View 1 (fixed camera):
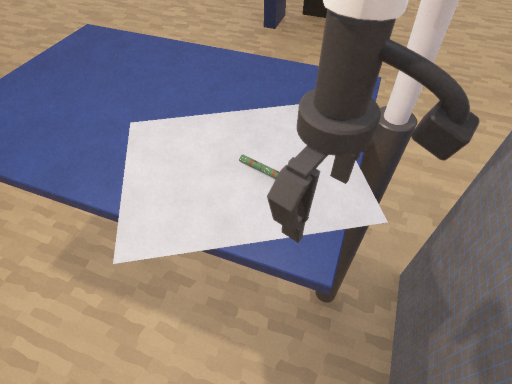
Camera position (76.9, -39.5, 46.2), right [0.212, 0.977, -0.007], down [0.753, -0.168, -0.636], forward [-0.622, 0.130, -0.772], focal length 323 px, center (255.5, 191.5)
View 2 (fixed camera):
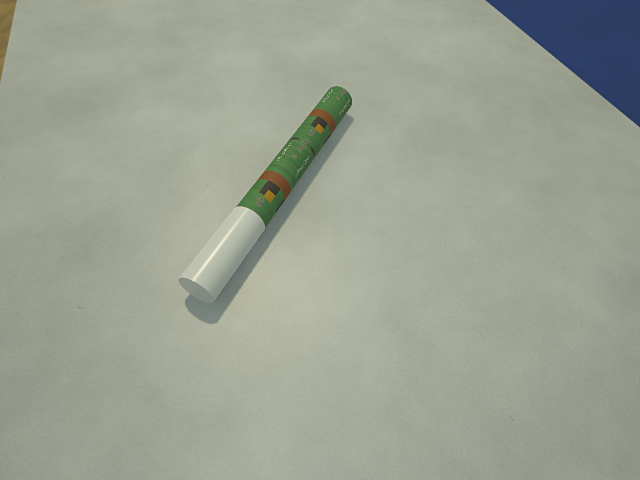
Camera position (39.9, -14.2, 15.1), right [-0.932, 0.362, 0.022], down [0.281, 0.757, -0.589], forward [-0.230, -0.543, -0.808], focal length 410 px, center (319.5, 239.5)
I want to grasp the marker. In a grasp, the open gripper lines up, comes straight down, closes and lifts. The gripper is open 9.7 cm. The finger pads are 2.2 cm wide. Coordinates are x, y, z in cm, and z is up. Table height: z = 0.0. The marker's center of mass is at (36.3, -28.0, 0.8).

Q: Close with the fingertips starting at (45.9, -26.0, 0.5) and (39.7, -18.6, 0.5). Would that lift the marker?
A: No.
